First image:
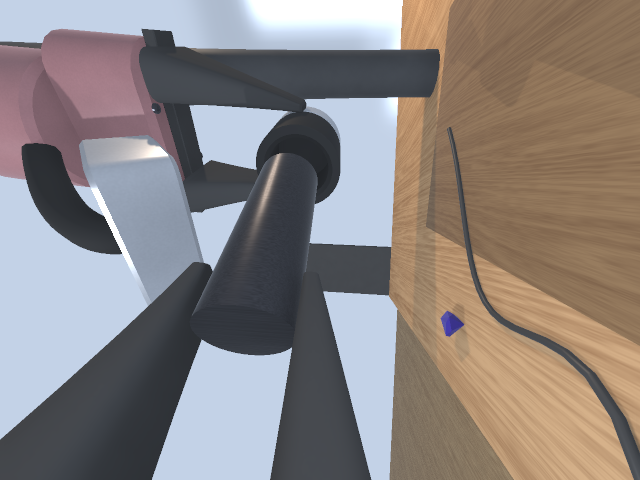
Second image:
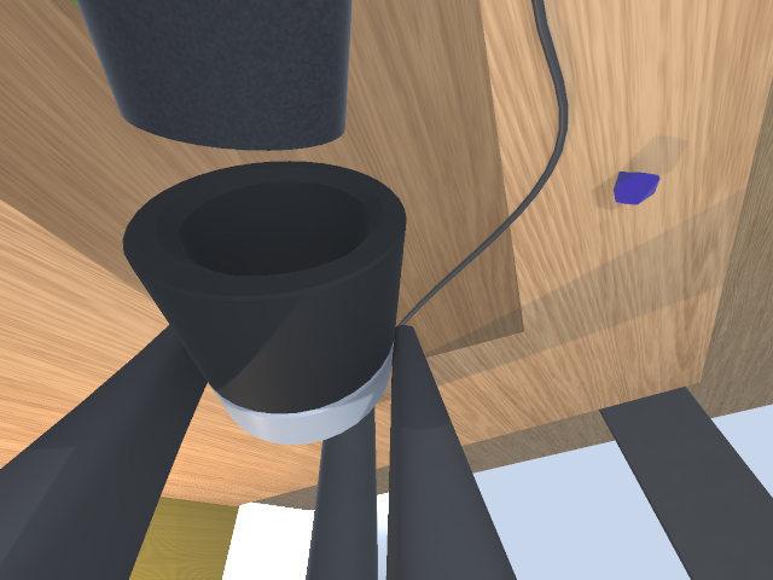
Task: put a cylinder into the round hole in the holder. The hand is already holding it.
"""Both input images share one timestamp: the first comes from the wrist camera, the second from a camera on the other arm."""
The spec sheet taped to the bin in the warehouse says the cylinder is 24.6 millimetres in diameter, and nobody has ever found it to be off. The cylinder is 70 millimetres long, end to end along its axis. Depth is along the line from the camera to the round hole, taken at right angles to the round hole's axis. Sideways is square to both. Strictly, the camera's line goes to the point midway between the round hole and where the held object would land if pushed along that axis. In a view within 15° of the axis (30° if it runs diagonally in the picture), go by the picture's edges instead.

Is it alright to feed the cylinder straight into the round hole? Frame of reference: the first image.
Not yet. Swing the cylinder's tail end 2 degrees left and 5 degrees towards the camera, pivoting on its tip. Shift the cylinder 2.0 mm right. Then push it straight in.

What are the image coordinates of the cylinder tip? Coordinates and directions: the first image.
(289, 179)

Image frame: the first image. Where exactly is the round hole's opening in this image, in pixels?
(298, 169)

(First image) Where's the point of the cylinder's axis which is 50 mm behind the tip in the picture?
(264, 267)

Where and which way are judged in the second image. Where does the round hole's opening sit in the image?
(279, 208)

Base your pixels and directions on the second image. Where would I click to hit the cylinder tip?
(245, 113)

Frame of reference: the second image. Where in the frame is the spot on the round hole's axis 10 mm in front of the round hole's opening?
(265, 142)

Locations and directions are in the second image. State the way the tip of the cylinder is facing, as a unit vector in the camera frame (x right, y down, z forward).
[-0.17, 0.73, 0.66]

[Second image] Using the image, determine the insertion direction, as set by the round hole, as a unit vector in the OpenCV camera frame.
[-0.07, 0.74, 0.67]

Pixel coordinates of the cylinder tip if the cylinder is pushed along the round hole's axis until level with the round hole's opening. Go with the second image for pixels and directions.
(269, 213)

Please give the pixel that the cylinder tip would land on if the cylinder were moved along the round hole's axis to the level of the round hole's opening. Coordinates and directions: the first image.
(294, 167)
